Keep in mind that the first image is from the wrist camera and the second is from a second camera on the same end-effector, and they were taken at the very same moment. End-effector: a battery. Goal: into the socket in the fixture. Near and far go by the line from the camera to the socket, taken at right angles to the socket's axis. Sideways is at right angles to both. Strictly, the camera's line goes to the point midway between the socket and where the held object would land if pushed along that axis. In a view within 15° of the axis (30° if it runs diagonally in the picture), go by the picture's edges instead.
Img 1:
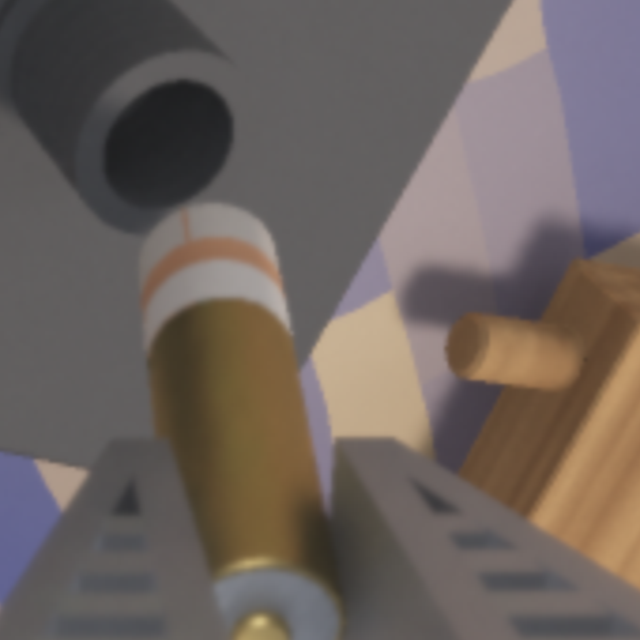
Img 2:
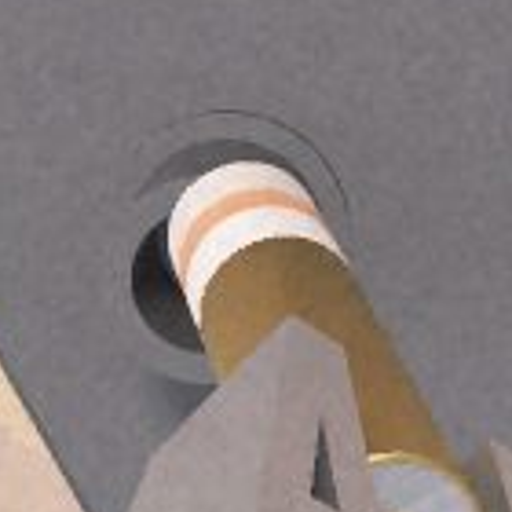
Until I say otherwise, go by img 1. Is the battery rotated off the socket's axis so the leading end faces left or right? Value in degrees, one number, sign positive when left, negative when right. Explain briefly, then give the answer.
Leading end at (206, 261)
30 mm back along its center line: (239, 493)
If it were straight, that would be at (381, 473)
The difference has a component of 118.8 px left
At about 15.39 px/mm, that's 118.8 / 15.39 = 7.7 mm
Its tail end leans asin(7.7 / 30) = 15° that way, so its leading end points right
Answer: -15

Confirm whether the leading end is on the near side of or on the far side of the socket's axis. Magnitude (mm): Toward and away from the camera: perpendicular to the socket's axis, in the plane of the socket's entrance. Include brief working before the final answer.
Img 1: leading end at (206, 261), socket at (168, 145)
Img 2: leading end at (242, 231), socket at (205, 281)
Let g be the gap along the axis, d the offset away from img 1's camera, and s the offset to the right in img 1
s ≈ -3.5 mm
In img 1 it looks 8.6 mm out along the axis: 0.57 g + 0.82 d + 0.02 s = 8.6
In img 2 it looks -4.2 mm out along the axis: 0.25 g - 0.87 d + 0.41 s = -4.2
Solving: g = 7.5 mm, d = 5.3 mm
Answer: Far side, 5.3 mm

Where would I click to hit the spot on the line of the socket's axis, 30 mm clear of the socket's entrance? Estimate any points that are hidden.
(335, 336)

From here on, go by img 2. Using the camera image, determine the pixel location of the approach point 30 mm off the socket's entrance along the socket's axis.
(152, 393)

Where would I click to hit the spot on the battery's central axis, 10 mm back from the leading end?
(269, 288)

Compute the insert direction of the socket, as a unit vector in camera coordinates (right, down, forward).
[0.09, -0.25, 0.96]

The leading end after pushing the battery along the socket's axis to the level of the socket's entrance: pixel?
(251, 210)

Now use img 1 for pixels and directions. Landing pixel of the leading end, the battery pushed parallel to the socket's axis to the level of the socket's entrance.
(169, 216)

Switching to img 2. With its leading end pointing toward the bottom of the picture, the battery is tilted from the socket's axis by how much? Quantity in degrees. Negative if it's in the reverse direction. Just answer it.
-10

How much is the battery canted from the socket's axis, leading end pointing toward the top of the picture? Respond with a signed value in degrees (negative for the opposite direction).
10

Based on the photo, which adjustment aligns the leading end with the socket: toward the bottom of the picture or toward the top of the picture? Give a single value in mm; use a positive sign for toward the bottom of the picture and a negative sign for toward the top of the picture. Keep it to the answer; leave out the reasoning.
5.3
